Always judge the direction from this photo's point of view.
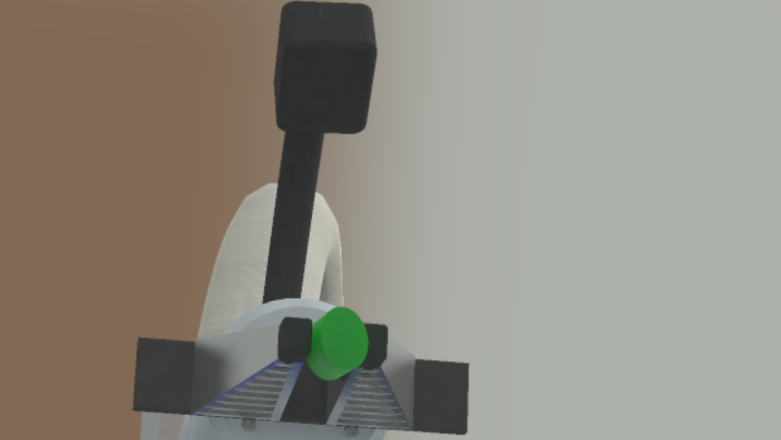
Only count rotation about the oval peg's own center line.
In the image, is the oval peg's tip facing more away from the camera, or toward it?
toward
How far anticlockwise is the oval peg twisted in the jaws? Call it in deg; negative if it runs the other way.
17
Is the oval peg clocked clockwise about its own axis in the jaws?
no
